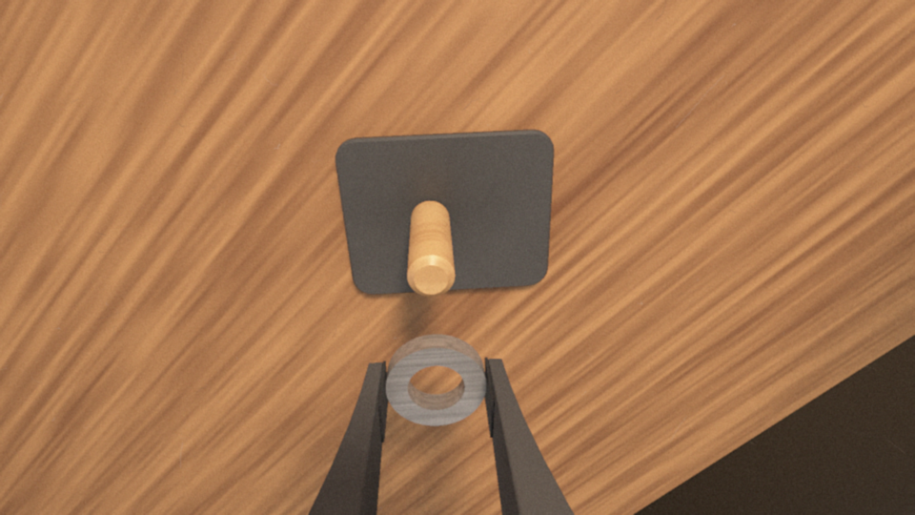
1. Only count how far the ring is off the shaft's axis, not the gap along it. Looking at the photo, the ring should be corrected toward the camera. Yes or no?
Yes

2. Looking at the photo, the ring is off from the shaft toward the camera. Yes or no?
No

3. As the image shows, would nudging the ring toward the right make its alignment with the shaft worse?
Yes

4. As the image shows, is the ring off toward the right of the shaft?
Yes
